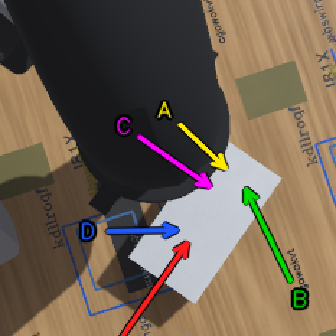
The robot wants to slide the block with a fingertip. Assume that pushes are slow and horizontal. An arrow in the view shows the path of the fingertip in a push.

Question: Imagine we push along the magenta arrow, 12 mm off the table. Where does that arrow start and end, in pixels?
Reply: From (139, 137) to (209, 185)

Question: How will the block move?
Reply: It slides, and turns clockwise by about 25° (seen from above).
